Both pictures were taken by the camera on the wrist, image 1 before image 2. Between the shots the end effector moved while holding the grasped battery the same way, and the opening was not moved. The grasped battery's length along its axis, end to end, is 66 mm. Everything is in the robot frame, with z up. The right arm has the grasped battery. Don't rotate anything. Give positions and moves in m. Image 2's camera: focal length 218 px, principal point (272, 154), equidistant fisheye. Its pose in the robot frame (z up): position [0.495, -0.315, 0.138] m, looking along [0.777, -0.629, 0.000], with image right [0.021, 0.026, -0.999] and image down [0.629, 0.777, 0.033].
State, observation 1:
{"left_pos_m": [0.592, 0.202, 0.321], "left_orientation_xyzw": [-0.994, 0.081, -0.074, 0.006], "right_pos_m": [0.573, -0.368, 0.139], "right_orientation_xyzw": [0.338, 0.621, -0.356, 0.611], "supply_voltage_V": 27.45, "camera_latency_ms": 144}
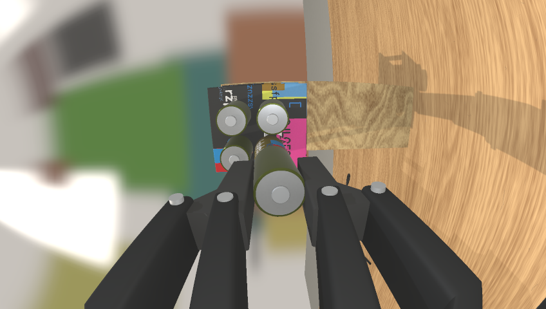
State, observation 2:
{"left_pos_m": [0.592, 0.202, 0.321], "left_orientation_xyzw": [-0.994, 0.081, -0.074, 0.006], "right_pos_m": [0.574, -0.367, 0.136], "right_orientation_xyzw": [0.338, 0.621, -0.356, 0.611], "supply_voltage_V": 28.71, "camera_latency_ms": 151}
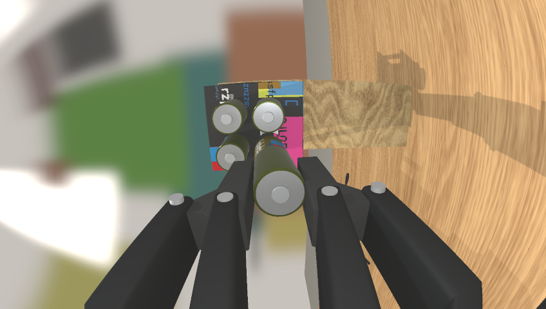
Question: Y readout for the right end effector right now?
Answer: -0.367 m
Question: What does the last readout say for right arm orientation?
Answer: [0.338, 0.621, -0.356, 0.611]
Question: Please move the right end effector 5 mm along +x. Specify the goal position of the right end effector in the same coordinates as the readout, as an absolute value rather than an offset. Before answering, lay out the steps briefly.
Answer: Now at [0.574, -0.367, 0.136]
Move by [0.005, 0.000, 0.000]
x: 0.574 + 0.005 = 0.579
y: -0.367 + 0.000 = -0.367
z: 0.136 + 0.000 = 0.136
So: [0.579, -0.367, 0.136]
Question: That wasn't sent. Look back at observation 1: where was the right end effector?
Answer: [0.573, -0.368, 0.139]
